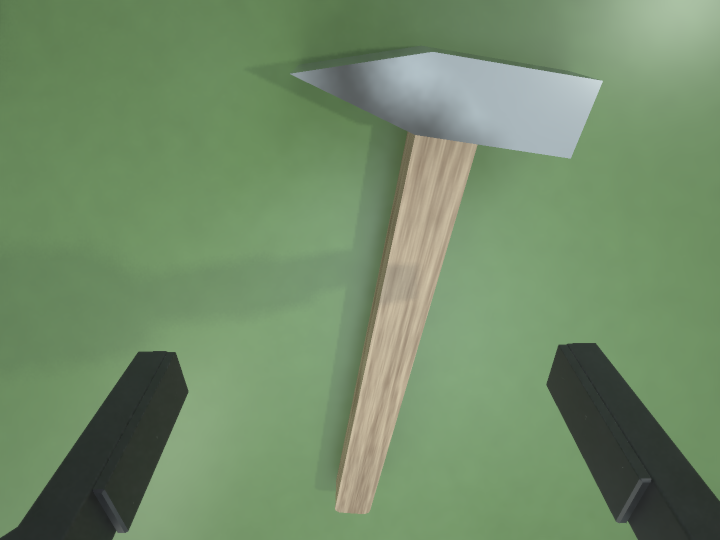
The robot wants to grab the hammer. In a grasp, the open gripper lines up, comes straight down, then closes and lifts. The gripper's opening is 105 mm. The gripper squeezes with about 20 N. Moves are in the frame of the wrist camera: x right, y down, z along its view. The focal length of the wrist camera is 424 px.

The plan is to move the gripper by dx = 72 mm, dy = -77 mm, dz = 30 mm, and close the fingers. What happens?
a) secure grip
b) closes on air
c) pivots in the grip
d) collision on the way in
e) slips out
d

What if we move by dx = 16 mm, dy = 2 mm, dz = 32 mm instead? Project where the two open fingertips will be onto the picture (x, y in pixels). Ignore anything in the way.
(264, 356) and (555, 351)

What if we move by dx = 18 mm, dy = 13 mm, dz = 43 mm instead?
(275, 379) and (546, 373)

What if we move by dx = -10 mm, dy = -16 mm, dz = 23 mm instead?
(181, 307) and (491, 301)

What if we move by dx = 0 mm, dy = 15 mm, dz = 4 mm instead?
(188, 421) and (545, 414)
